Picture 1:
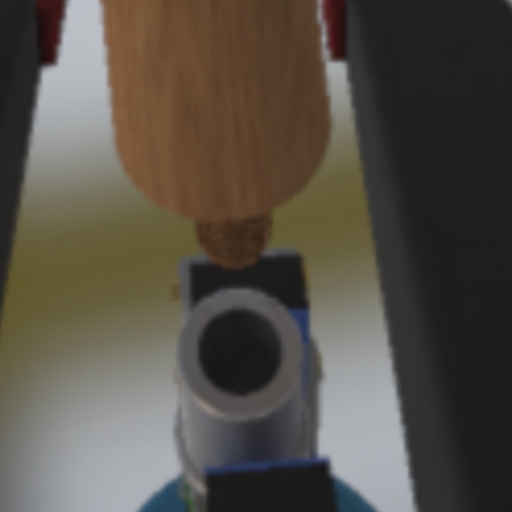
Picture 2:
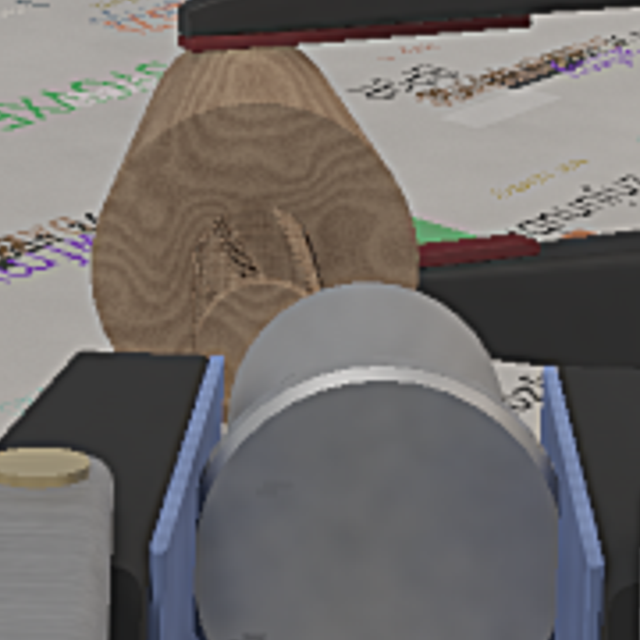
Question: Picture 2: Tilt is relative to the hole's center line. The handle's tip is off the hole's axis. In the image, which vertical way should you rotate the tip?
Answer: Up
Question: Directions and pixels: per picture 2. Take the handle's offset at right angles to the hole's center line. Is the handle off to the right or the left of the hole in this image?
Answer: The left
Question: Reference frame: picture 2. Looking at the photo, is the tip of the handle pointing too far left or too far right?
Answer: It's pointing too far right.
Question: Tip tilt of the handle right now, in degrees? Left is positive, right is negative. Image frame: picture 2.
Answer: -2°
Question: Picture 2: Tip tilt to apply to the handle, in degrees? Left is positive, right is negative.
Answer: +2°
